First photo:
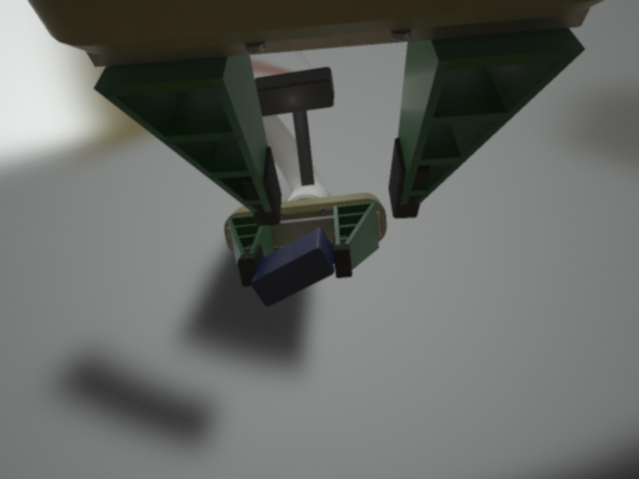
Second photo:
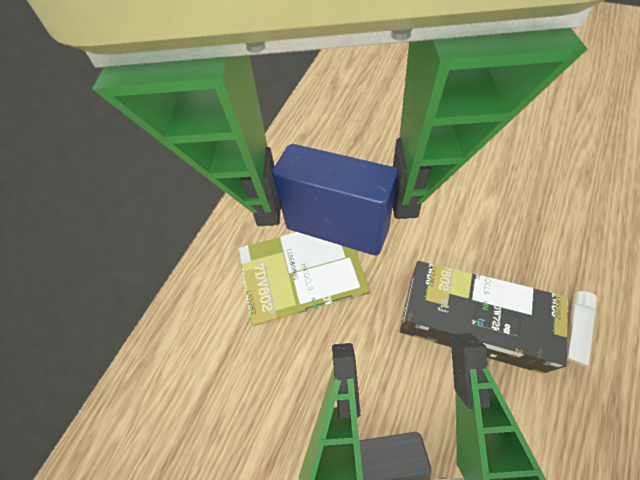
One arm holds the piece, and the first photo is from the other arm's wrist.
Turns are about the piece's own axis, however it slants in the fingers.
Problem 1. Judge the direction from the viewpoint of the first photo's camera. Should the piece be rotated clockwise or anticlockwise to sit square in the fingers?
clockwise

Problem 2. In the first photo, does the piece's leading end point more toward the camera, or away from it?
toward

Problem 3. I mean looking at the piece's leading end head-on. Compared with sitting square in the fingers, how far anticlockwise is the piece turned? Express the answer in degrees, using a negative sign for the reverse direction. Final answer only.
23

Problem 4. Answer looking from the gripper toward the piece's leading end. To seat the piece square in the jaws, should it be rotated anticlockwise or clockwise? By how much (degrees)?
anticlockwise, 23 degrees
